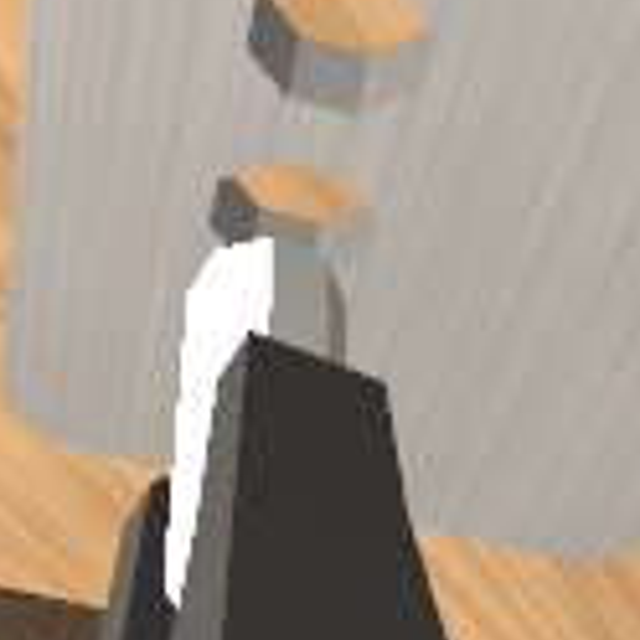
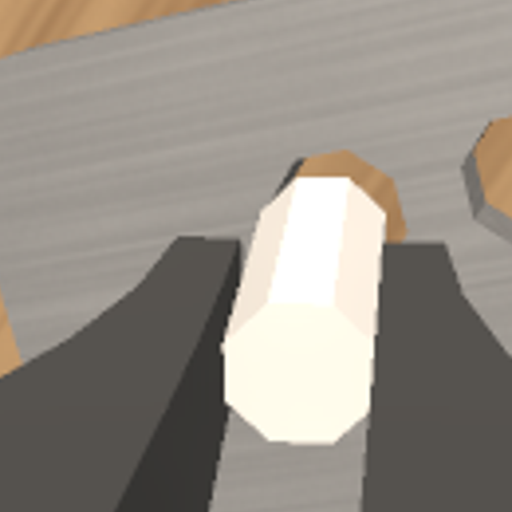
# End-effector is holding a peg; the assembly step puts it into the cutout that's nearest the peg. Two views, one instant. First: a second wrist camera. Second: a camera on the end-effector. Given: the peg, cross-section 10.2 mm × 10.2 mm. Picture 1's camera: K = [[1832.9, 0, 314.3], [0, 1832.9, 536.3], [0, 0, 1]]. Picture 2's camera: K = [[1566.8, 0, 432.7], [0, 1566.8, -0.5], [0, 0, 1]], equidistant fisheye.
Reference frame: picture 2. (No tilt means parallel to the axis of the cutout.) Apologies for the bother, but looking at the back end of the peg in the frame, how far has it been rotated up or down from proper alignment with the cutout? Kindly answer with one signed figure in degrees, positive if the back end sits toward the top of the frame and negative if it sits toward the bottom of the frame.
-3.1°
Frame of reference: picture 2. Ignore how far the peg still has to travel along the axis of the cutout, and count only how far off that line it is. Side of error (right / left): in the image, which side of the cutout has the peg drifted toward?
Right
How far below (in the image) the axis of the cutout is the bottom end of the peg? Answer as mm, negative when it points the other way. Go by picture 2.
-0.9
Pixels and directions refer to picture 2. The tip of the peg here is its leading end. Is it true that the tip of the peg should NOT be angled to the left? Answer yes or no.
yes
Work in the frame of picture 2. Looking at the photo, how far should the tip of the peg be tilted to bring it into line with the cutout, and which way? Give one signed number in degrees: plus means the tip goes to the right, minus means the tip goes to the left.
12.4°
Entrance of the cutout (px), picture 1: (291,222)
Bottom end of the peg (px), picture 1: (267,299)
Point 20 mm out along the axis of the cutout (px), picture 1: (246,441)
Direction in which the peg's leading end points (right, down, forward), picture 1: [0.01, -0.73, 0.68]
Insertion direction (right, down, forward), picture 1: [0.15, -0.83, 0.54]
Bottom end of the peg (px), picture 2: (323,236)
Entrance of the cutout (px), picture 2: (337,218)
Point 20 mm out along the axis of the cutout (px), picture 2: (269,288)
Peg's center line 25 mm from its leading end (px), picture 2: (302,360)
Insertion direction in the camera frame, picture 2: [0.20, -0.14, 0.97]
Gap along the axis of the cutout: 8.6 mm
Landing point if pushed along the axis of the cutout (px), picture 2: (349,208)
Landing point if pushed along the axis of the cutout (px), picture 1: (286,208)
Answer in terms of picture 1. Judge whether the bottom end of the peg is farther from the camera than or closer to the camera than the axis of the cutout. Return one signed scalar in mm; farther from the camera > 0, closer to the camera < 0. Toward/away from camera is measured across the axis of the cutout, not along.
-1.3
